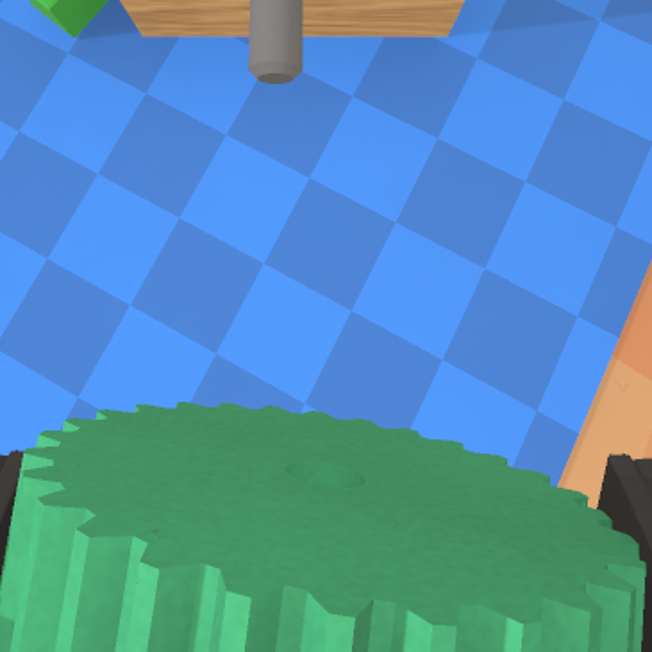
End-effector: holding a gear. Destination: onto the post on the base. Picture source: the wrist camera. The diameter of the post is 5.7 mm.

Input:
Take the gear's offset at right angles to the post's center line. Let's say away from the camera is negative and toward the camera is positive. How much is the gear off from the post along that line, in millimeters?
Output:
+6.7 mm
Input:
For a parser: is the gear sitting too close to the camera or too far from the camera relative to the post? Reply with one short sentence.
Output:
It is too close to the camera.
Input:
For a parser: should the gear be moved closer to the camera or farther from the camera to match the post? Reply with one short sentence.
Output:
It should be moved farther from the camera.
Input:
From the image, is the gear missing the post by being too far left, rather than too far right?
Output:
No
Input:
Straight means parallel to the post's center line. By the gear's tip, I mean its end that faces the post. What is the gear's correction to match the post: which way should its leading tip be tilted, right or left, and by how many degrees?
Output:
Left, 7 degrees
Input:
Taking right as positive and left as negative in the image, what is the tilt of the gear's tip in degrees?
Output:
7°
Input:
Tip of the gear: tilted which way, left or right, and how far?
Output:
7° to the right
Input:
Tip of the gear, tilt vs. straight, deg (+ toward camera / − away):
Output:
5°
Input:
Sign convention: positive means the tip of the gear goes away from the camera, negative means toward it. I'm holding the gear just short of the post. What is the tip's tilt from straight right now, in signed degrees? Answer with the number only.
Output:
-5
